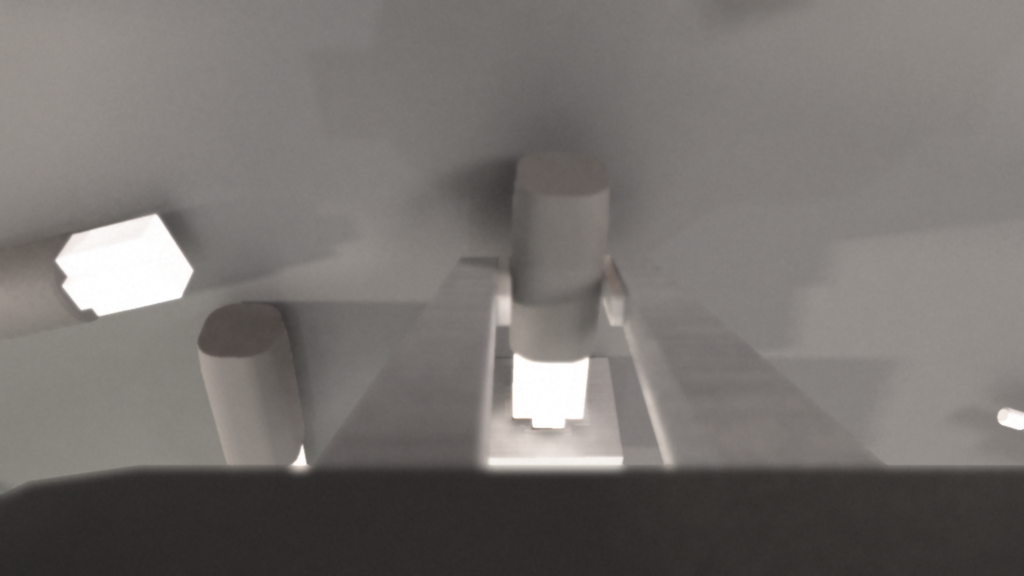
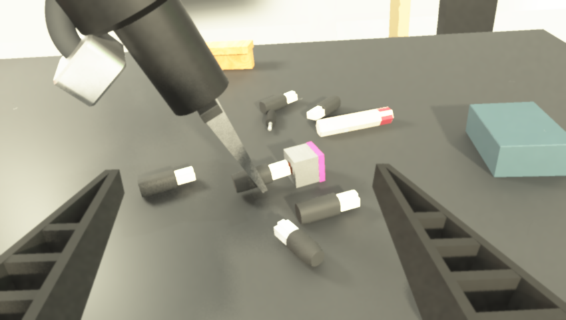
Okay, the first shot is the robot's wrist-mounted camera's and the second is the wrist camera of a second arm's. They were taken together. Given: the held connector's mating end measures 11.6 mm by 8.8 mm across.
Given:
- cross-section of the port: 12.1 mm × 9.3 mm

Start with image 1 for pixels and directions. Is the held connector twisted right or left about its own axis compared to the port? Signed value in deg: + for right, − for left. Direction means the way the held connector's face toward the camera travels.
-1
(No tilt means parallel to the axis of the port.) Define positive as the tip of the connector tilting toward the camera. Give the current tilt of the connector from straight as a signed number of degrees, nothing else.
4
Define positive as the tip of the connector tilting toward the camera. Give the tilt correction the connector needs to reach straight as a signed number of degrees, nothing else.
-4
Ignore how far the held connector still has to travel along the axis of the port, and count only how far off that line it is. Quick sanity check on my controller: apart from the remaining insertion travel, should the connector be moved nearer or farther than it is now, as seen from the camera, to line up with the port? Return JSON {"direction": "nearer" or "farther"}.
{"direction": "farther"}
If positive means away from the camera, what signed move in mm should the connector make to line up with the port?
+1.7 mm
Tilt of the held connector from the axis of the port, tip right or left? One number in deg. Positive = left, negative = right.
1
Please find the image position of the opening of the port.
(546, 404)
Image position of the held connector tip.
(547, 405)
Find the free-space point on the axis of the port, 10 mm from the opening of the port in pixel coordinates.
(548, 363)
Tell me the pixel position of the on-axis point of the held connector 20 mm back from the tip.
(553, 312)
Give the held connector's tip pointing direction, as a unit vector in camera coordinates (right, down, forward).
[-0.03, 0.82, 0.57]
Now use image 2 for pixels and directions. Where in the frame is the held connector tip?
(287, 167)
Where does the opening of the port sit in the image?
(289, 168)
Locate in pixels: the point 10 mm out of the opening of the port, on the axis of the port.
(278, 171)
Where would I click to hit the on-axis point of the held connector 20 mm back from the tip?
(264, 174)
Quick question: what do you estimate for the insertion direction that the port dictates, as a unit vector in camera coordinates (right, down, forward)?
[0.94, -0.25, 0.25]
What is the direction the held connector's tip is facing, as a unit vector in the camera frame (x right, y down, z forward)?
[0.94, -0.29, 0.20]
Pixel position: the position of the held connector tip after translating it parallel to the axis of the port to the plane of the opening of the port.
(289, 166)
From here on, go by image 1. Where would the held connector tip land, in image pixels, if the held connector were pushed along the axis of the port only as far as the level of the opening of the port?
(546, 412)
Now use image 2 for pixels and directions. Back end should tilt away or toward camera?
toward
